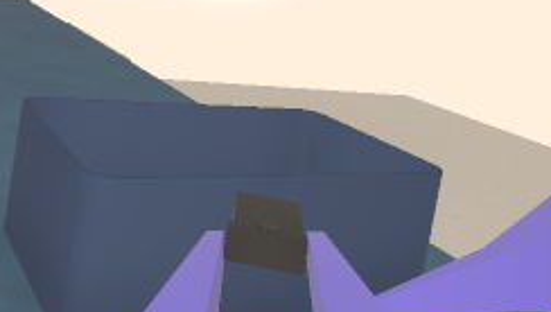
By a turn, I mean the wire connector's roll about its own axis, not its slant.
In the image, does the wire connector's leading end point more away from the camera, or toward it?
away
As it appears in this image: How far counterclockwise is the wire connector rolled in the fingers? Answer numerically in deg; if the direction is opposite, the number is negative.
-11
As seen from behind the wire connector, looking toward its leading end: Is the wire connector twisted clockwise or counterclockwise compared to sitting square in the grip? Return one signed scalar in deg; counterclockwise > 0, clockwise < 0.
-11
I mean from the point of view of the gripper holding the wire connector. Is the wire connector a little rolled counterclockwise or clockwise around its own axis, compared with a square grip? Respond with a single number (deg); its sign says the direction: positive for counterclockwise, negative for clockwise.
-11
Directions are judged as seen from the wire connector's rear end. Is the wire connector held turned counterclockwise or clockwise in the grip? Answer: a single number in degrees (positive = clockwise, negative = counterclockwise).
11
